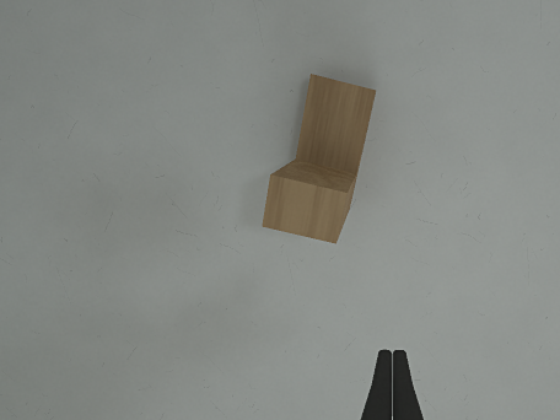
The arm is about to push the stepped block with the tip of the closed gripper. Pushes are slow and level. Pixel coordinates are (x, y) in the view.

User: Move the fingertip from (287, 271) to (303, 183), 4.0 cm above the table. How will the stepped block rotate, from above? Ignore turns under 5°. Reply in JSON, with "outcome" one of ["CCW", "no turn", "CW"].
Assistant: {"outcome": "CW"}
